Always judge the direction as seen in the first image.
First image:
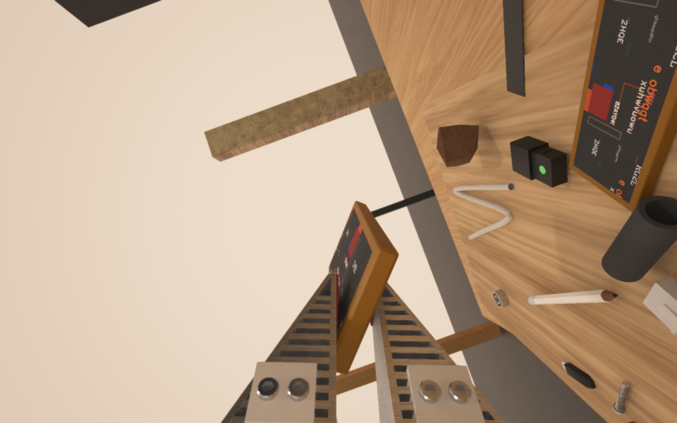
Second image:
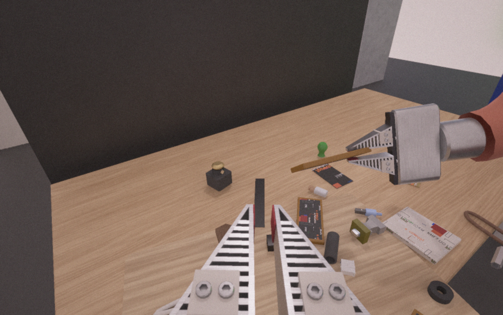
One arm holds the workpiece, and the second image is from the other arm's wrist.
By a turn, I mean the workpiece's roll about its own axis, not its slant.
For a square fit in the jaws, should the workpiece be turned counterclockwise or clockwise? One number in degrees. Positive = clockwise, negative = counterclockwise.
-20
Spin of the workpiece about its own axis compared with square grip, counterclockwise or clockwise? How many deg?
clockwise, 20 degrees
